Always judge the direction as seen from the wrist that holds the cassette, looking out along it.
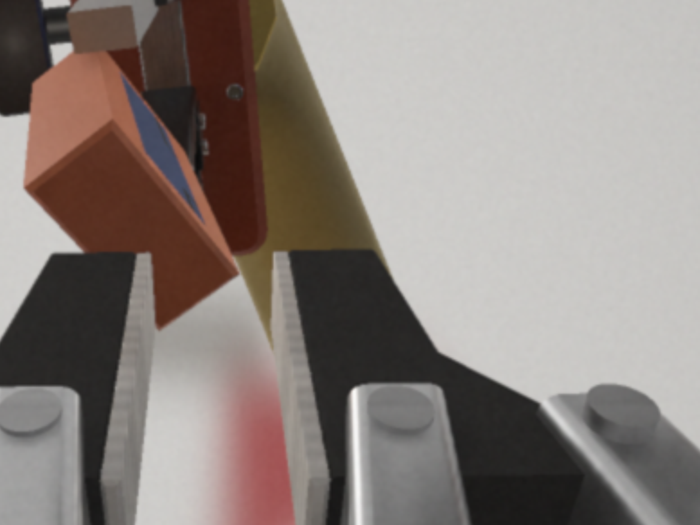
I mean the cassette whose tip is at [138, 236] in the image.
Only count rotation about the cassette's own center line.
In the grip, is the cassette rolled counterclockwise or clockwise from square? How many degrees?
clockwise, 29°

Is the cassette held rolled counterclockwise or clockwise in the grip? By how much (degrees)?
clockwise, 29°
